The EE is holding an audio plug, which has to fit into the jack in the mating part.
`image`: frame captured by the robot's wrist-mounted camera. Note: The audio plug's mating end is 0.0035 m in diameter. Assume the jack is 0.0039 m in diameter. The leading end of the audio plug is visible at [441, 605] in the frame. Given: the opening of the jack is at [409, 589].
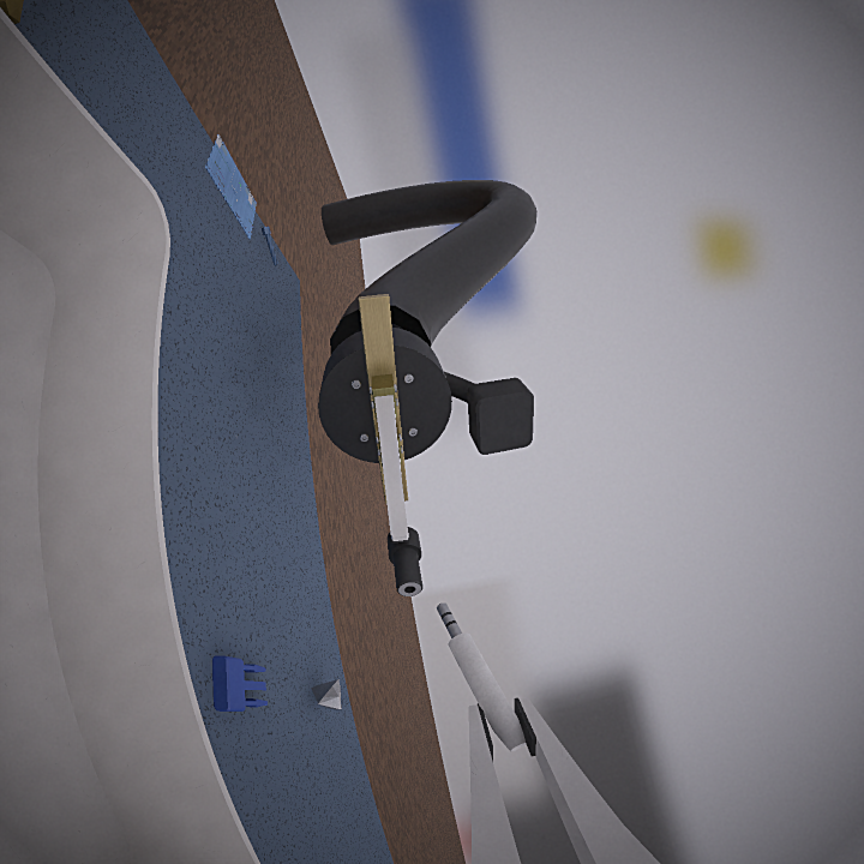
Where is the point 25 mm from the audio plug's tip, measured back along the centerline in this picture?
[475, 670]
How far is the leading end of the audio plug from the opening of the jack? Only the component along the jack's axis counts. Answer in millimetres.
10 mm
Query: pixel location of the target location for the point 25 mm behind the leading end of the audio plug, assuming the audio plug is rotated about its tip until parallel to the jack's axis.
[455, 676]
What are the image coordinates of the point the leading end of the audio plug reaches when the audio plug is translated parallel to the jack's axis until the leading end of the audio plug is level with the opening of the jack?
[436, 581]
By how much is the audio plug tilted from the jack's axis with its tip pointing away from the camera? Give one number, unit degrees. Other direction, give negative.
0
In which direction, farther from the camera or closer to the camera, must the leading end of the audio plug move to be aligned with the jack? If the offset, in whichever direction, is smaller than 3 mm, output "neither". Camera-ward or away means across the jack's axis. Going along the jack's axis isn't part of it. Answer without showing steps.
neither
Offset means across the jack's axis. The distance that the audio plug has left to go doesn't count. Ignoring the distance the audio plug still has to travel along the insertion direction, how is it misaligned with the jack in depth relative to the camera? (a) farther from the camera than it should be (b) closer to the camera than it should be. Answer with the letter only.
b
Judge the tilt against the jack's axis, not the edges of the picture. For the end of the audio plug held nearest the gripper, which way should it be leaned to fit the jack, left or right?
left
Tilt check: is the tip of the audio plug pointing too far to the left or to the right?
left
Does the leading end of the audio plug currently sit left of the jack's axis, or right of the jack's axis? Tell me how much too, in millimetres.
9 mm right
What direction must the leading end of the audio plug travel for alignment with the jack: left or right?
Left
